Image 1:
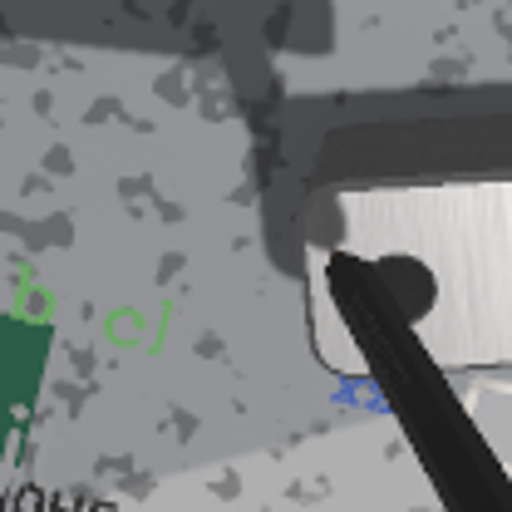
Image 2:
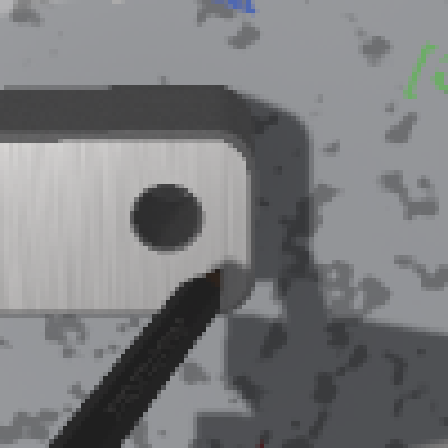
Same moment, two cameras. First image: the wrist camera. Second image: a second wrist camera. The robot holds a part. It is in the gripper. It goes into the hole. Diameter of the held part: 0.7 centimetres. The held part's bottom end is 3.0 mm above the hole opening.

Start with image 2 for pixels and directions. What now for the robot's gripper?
Swing the part's rear end 14° right, pivoting on its leading end. Shift the part 8.7 mm left and 7.1 mm towards the camera. Then slide it straight in.
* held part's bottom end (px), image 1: (333, 251)
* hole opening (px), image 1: (398, 290)
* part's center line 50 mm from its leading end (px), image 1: (400, 363)
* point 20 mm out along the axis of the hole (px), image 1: (390, 338)
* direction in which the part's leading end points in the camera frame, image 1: [-0.34, -0.24, 0.91]
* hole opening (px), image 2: (166, 218)
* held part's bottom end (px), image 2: (220, 270)
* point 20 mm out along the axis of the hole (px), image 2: (162, 256)
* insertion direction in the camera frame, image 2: [0.12, -0.30, 0.95]
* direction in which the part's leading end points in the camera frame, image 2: [0.35, -0.31, 0.88]
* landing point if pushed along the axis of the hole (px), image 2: (220, 264)
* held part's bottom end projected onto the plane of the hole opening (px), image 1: (335, 245)
